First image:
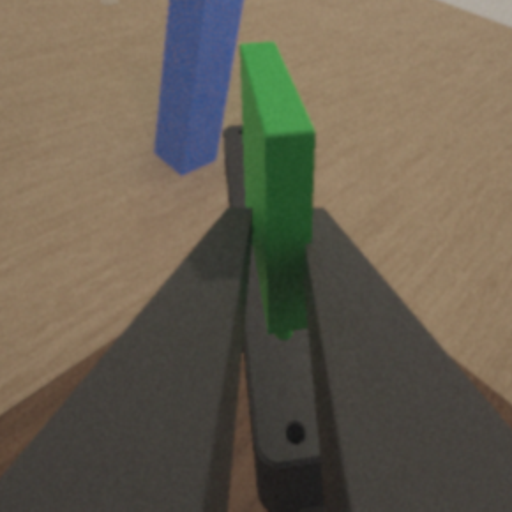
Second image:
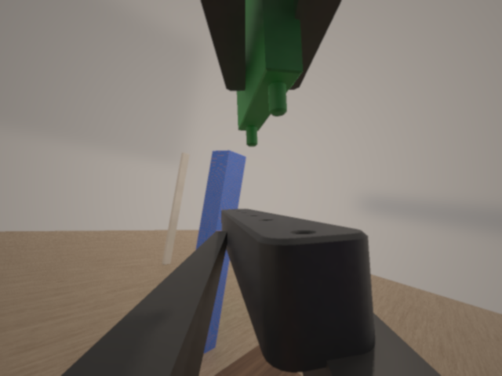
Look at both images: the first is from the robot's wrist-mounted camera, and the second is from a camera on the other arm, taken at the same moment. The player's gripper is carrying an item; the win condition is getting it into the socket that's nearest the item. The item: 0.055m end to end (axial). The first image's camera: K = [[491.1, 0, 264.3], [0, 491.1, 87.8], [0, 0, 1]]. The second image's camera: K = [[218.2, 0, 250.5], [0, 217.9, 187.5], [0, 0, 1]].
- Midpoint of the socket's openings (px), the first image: (284, 371)
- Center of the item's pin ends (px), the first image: (272, 280)
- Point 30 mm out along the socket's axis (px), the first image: (285, 290)
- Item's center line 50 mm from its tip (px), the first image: (271, 101)
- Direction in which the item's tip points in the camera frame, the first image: [0.01, 0.89, 0.45]
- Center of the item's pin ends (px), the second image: (262, 133)
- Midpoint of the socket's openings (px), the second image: (279, 224)
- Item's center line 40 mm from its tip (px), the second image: (256, 7)
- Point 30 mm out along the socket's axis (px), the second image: (274, 114)
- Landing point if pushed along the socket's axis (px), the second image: (266, 222)
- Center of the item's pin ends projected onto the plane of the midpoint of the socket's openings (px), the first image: (273, 350)
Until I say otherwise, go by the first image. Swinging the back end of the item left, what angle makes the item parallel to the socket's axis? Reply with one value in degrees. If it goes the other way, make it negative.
0
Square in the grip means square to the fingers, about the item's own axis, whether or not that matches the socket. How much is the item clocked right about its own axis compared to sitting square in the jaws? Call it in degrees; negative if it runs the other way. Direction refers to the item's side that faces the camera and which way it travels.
+9
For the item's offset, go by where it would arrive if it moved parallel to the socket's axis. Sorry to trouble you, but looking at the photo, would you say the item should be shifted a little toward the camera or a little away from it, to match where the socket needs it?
toward
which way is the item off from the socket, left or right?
left
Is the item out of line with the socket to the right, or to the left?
left
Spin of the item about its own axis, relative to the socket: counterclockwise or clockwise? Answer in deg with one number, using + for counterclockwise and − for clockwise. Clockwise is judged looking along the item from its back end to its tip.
+1
